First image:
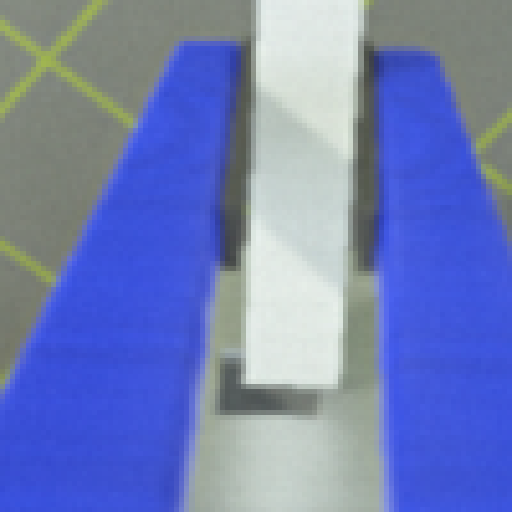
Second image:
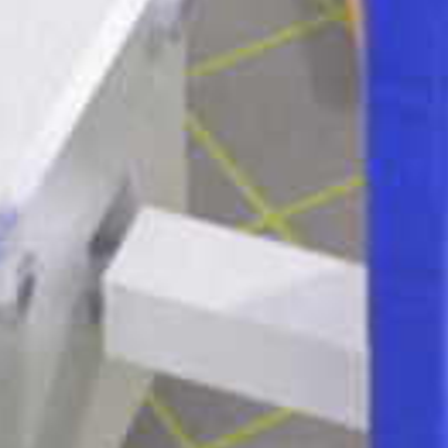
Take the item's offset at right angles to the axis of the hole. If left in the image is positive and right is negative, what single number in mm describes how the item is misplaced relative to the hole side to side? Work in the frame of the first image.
-2 mm
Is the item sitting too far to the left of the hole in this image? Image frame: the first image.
No
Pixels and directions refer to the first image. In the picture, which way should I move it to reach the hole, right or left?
left
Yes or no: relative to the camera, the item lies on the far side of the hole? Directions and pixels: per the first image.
Yes
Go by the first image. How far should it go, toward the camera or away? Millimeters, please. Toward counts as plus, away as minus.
+1 mm
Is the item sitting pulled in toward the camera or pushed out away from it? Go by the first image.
Pushed out away from the camera, 1 mm.
